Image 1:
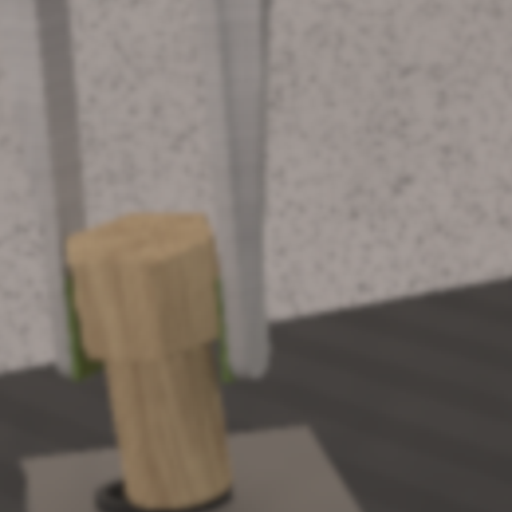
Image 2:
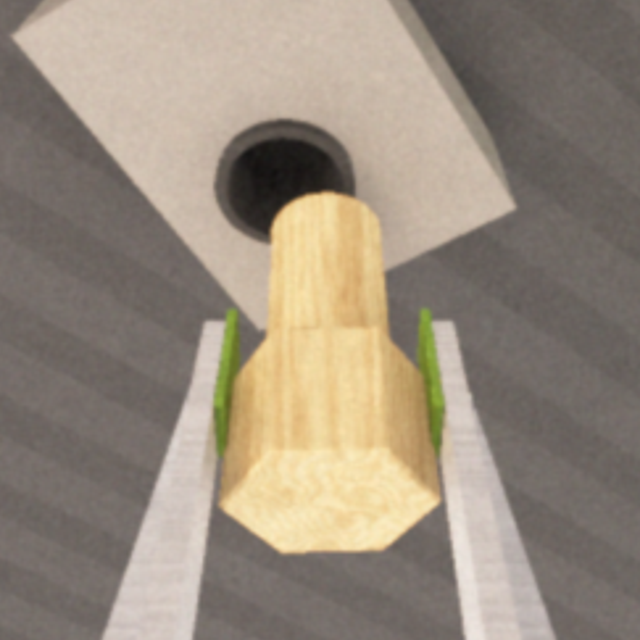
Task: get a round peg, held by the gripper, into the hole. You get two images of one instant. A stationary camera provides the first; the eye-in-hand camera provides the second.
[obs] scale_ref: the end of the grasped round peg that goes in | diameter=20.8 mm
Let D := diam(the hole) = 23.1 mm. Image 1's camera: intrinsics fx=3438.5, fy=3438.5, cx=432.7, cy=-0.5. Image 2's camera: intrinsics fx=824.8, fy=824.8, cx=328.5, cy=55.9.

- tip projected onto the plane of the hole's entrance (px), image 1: (181, 498)
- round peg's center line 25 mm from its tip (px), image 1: (160, 367)
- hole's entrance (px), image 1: (163, 486)
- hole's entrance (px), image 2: (284, 189)
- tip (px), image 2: (326, 232)
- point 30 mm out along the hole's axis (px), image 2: (275, 295)

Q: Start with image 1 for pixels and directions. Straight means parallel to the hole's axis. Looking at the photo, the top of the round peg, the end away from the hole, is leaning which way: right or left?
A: left
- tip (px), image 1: (180, 485)
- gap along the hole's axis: 3 mm
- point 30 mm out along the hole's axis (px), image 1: (149, 339)
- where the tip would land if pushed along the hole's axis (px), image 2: (326, 224)
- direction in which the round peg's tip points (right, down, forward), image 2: [-0.01, -0.57, 0.82]

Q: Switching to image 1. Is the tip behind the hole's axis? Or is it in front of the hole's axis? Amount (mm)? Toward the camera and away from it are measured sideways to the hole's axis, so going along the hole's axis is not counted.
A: 11 mm in front

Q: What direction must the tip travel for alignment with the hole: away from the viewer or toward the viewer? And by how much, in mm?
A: 11 mm away
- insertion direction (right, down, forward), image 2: [0.00, -0.42, 0.91]

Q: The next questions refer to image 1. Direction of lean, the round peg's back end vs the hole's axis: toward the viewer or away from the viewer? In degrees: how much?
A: 9° toward

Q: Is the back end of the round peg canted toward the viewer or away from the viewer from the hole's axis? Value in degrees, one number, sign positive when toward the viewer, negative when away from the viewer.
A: 9
